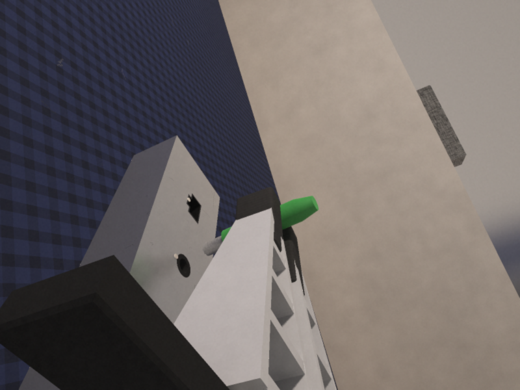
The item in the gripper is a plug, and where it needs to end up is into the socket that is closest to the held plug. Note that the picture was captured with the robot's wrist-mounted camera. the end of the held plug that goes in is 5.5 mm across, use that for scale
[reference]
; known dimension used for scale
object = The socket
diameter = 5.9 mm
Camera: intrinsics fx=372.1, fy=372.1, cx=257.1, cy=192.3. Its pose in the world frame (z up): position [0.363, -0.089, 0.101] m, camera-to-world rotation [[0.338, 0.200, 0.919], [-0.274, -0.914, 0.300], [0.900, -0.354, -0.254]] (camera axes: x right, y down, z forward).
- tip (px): (205, 250)
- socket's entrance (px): (183, 265)
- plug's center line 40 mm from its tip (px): (292, 212)
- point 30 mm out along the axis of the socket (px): (251, 241)
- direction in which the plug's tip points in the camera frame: [-0.85, 0.40, 0.34]
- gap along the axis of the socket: 0.87 cm
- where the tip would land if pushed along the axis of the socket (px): (186, 256)
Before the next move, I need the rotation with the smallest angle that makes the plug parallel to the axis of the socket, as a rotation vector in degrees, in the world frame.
[2, 6, 0]
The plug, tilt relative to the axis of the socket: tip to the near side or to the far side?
far side
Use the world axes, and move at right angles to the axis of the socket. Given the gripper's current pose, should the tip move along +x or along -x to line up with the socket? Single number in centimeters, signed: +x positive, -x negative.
-0.40
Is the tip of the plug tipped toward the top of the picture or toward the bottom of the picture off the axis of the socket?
down
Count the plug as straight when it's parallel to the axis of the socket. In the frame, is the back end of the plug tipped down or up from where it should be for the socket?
up
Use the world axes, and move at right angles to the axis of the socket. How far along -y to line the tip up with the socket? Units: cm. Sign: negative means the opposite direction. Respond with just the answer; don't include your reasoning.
0.38
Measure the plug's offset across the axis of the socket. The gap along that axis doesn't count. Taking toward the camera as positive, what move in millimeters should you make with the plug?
4.7 mm
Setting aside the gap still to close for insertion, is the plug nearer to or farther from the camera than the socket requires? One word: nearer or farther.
farther
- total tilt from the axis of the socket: 6 degrees
